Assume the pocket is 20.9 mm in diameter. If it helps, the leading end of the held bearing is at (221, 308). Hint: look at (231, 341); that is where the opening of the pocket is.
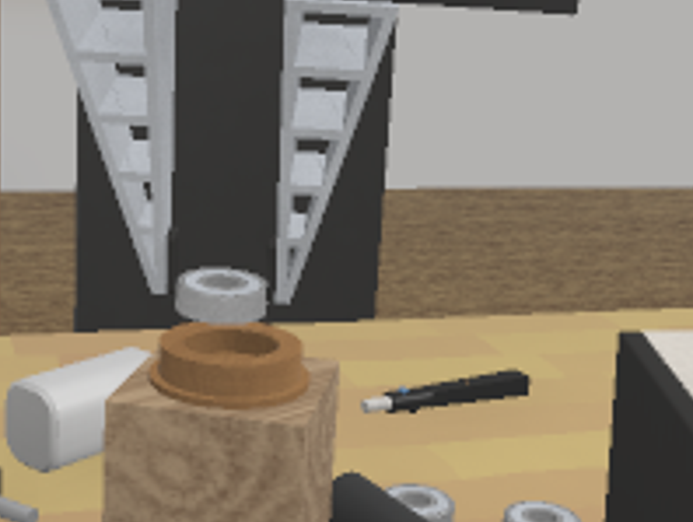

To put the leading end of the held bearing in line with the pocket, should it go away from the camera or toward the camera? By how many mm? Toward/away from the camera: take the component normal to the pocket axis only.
Hard to tell from this view: somewhere between 7.0 mm toward and 4.0 mm away. A closer look or another angle would help.
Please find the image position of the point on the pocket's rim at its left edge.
(184, 340)
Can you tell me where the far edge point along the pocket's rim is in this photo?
(231, 327)
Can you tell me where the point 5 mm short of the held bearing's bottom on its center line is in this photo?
(222, 286)
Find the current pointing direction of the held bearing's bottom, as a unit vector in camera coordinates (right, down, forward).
[-0.08, 0.96, 0.28]
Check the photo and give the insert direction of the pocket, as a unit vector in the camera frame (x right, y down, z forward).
[-0.06, 0.97, 0.23]
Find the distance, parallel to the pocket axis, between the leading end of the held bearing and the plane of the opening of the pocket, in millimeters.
7.8 mm
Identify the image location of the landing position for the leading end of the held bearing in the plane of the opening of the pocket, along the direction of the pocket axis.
(219, 341)
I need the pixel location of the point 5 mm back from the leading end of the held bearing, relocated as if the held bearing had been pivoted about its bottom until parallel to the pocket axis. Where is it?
(221, 286)
